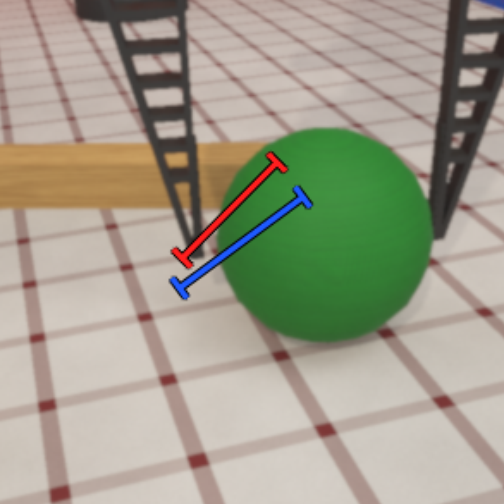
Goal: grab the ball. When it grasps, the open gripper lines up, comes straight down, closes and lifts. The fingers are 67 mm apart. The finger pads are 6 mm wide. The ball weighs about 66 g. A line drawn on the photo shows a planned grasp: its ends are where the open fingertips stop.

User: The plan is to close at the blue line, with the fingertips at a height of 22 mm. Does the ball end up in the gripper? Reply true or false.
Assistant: false
